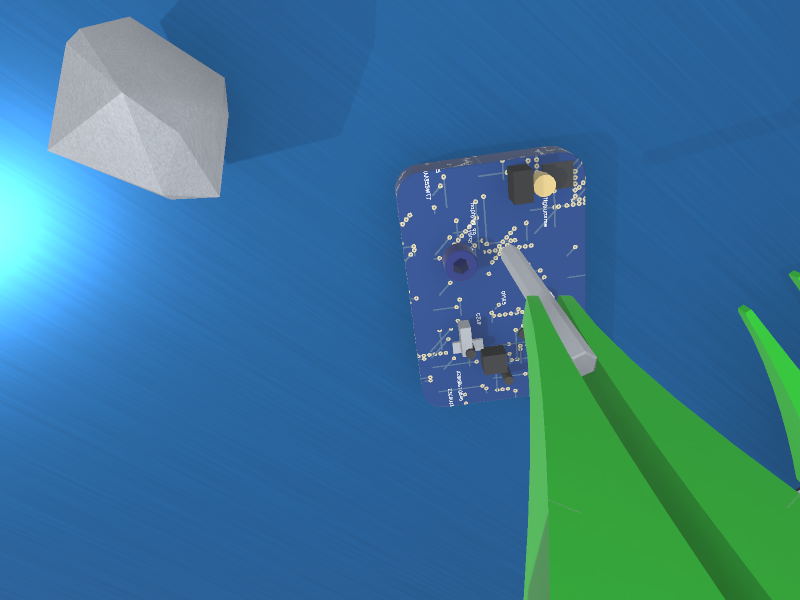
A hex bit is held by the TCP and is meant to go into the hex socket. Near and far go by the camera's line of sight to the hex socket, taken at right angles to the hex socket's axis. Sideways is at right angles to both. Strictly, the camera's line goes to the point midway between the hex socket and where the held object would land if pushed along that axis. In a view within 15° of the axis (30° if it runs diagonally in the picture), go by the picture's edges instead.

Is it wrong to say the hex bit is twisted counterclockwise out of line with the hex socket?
Yes
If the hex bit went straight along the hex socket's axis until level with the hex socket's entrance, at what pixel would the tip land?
(490, 224)
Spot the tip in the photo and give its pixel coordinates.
(509, 253)
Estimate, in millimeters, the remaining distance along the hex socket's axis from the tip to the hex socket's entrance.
25.5 mm
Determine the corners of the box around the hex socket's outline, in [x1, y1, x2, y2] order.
[453, 258, 469, 274]
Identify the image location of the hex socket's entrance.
(461, 266)
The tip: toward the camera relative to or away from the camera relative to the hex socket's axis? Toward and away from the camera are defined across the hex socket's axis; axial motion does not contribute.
toward
